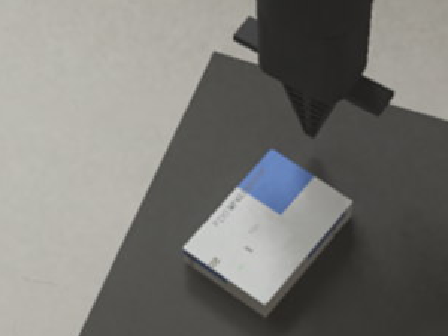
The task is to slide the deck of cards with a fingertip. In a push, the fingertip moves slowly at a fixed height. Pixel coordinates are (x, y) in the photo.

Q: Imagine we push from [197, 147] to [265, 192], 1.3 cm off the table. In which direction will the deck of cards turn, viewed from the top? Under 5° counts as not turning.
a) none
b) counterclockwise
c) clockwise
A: c
